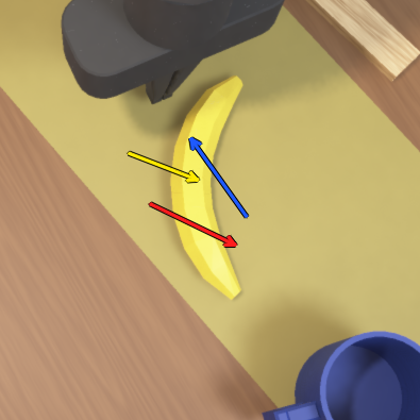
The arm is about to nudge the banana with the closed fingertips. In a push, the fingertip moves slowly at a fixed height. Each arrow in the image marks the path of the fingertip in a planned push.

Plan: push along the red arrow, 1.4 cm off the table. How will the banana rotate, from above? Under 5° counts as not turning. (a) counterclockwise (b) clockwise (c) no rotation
a
